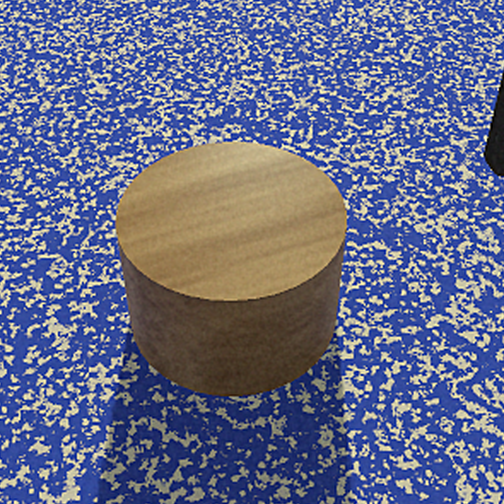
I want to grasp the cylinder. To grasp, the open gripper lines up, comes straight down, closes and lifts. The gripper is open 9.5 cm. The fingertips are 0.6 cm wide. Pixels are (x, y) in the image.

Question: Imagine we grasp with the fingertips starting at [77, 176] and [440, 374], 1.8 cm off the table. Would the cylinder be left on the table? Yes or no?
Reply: No
